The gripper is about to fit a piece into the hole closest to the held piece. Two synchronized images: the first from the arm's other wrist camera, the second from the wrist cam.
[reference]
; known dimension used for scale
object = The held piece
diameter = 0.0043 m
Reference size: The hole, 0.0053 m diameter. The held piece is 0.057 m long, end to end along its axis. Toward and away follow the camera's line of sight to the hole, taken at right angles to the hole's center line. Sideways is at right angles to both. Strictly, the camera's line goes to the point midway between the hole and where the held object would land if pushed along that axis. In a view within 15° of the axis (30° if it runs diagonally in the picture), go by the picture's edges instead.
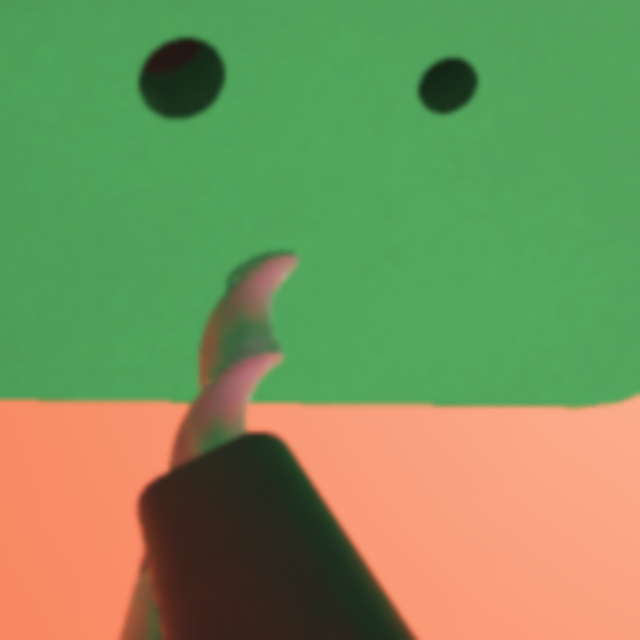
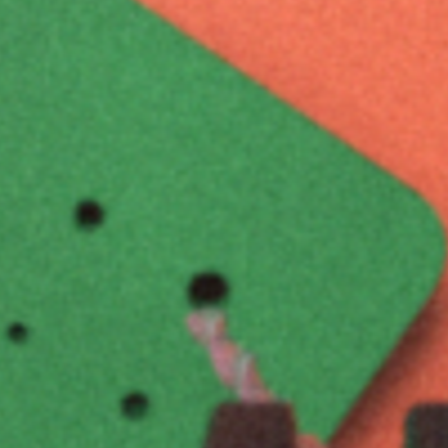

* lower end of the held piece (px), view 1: [261, 271]
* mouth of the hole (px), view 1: [181, 78]
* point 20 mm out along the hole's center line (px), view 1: [246, 238]
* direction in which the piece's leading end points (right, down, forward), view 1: [0.22, -0.61, 0.76]
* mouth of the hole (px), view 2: [208, 292]
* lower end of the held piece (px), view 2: [206, 318]
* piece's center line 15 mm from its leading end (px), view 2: [246, 376]
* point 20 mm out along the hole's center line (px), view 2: [206, 330]
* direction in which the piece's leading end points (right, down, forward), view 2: [-0.26, -0.49, 0.83]
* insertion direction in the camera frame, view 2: [0.00, -0.36, 0.93]
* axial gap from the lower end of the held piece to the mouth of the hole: 21 mm
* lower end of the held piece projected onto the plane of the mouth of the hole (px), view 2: [208, 279]
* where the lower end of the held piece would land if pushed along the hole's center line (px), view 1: [192, 99]
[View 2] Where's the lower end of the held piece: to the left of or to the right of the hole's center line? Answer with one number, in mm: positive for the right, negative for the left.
0
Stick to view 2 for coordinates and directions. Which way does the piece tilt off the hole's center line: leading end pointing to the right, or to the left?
left
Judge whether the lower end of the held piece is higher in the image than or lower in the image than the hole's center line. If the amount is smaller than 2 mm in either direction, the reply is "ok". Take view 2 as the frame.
ok
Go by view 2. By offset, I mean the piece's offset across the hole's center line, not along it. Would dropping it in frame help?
Yes
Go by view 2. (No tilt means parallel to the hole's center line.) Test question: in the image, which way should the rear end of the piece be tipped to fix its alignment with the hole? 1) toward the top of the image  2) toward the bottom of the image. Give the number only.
1
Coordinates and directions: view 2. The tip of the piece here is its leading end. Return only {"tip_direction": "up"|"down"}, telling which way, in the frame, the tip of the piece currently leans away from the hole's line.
{"tip_direction": "up"}
